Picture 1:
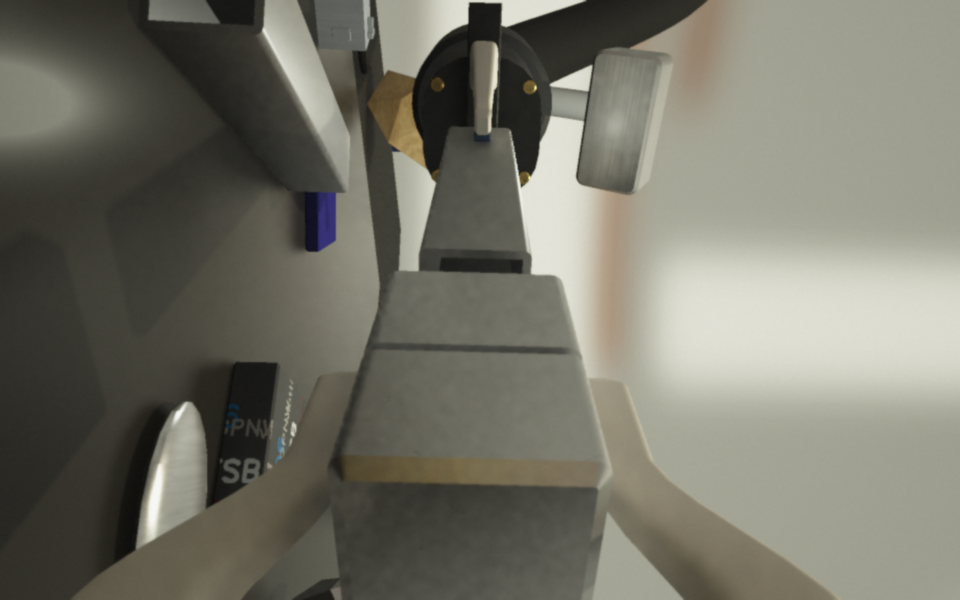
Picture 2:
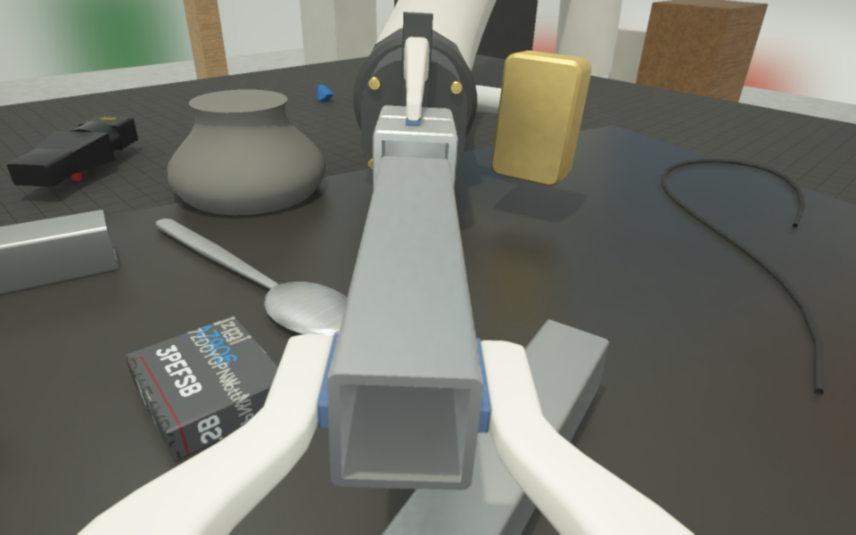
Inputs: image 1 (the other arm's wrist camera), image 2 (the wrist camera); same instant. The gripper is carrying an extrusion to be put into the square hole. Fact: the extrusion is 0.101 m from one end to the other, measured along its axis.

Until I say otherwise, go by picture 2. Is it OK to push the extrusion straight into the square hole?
Yes. It's lined up and straight, so slide it straight in.
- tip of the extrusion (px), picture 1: [474, 300]
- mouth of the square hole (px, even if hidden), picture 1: [473, 347]
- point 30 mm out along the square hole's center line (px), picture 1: [475, 269]
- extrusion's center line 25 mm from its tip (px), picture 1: [475, 247]
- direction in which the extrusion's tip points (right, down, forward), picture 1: [-0.01, 0.46, -0.89]
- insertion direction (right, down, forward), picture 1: [-0.01, 0.46, -0.89]
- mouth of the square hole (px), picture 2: [414, 174]
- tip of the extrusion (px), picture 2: [414, 190]
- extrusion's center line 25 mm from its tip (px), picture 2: [412, 222]
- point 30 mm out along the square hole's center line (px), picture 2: [412, 207]
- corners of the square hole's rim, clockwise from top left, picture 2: [381, 140], [449, 143], [444, 206], [380, 203]
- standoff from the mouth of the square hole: 16 mm
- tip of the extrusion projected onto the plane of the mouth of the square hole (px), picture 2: [414, 174]
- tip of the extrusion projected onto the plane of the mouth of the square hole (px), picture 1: [472, 345]
